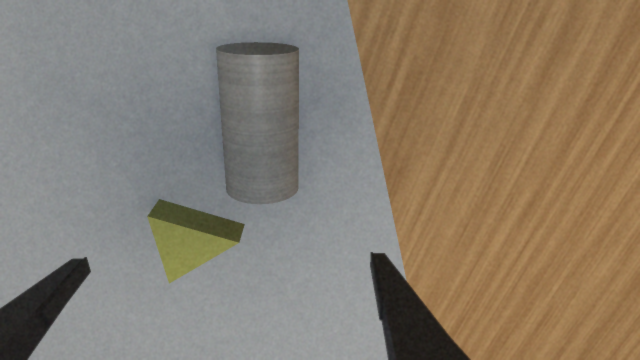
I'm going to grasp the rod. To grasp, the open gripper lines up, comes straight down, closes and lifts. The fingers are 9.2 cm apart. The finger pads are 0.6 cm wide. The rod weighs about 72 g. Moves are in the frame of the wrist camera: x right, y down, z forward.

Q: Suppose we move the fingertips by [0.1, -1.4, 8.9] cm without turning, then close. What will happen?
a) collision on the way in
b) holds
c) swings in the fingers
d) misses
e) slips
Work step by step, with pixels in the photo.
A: Open fingertips: [178, 205] and [352, 202]
Their height above the table: 2.4 cm
Way in: clear.
Between the pads: nothing. They close 0.4 cm to the side of it.
Answer: d

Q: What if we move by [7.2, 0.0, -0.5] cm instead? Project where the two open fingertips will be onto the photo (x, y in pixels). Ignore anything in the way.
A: [309, 267] and [601, 262]

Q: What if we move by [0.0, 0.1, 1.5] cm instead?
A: [111, 258] and [365, 254]

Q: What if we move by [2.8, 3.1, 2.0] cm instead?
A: [191, 338] and [439, 334]

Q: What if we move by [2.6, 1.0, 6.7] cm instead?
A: [215, 259] and [408, 255]

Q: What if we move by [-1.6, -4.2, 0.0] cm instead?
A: [38, 134] and [319, 128]

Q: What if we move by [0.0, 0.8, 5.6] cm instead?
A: [153, 259] and [356, 255]

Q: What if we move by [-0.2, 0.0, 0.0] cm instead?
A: [83, 264] and [364, 259]
